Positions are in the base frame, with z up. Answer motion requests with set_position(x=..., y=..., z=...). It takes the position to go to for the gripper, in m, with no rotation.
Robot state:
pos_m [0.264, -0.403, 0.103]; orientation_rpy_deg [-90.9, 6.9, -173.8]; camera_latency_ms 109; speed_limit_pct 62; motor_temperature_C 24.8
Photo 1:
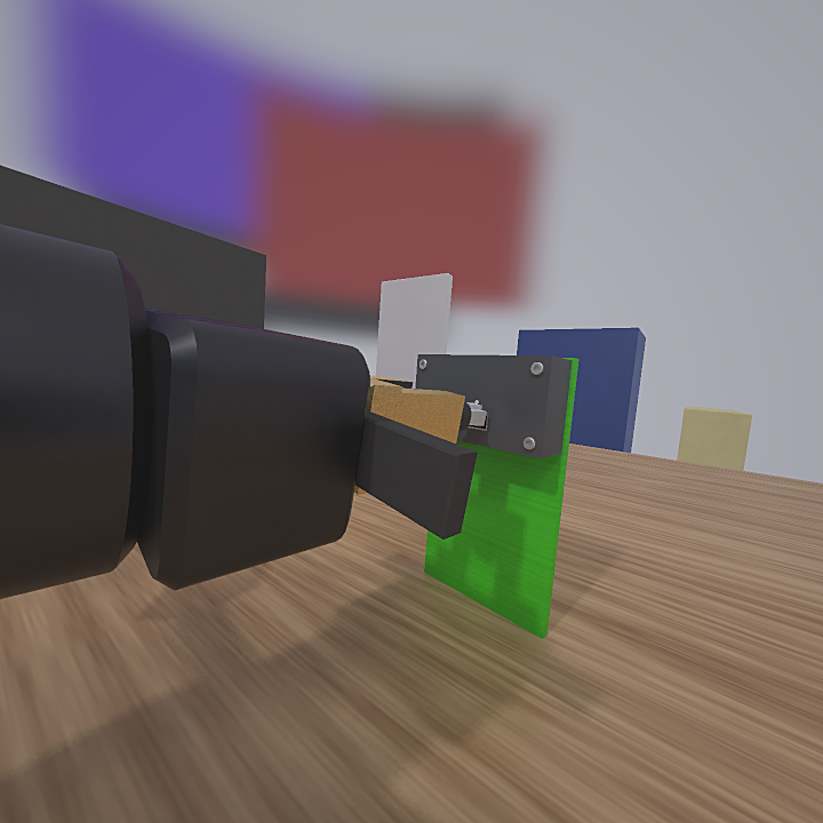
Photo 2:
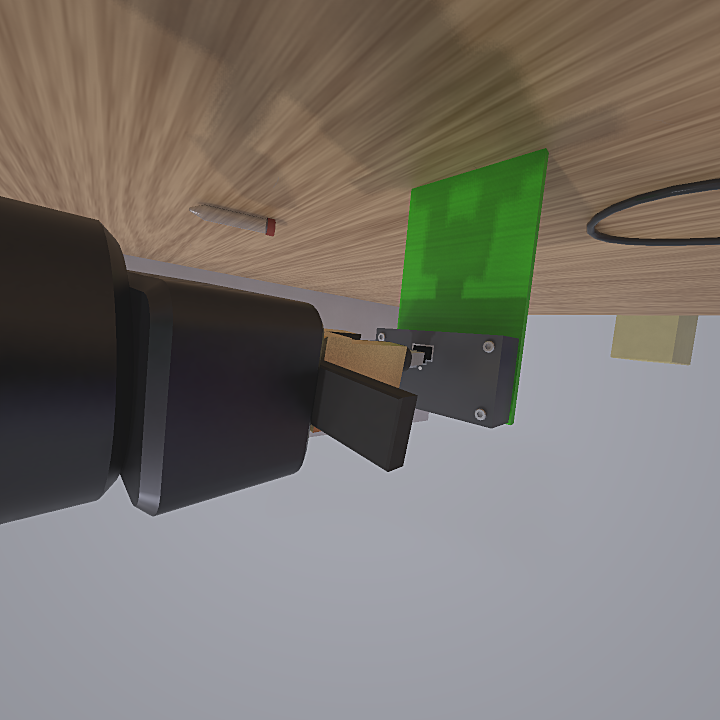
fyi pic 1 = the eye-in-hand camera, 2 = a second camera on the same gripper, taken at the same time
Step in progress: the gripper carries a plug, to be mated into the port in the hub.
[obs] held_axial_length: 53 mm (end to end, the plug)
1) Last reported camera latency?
109 ms
